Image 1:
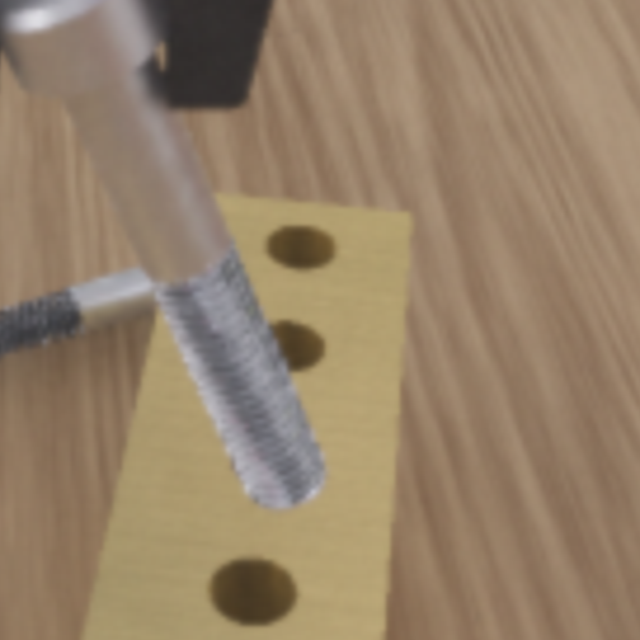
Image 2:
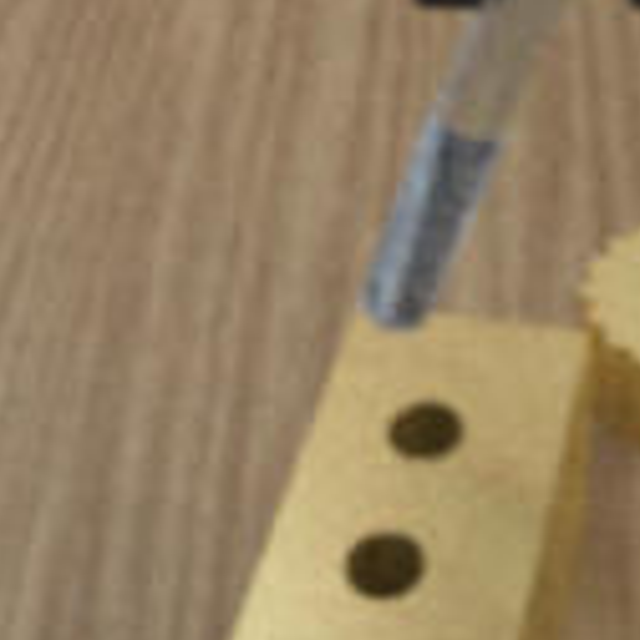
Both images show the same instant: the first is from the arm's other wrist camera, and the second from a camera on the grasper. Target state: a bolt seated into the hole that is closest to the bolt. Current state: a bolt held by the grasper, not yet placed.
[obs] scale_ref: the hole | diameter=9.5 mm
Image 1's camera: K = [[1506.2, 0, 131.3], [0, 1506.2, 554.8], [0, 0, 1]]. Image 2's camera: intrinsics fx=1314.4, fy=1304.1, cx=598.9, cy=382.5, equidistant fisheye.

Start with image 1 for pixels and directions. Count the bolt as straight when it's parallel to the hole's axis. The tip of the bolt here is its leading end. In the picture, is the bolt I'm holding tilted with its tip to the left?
No
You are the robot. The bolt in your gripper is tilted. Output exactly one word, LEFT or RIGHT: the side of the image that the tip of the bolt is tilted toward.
RIGHT
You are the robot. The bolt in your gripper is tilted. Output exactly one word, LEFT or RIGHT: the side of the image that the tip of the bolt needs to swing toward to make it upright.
LEFT
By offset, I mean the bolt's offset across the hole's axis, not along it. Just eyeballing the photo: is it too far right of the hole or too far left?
It's too far right.
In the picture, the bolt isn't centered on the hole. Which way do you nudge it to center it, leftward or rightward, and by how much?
Leftward, 2 mm
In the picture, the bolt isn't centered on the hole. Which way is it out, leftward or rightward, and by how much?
Rightward, 2 mm
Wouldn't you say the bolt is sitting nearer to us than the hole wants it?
Yes
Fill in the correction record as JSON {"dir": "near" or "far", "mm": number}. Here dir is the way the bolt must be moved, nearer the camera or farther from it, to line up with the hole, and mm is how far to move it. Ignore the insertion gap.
{"dir": "far", "mm": 2}
